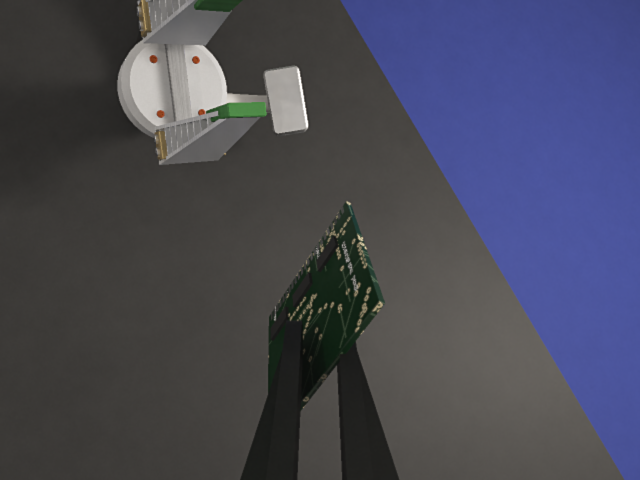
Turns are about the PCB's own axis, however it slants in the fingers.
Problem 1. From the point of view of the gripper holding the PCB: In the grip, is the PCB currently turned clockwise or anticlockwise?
clockwise
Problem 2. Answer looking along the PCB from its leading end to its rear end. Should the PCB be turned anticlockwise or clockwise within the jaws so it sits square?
clockwise
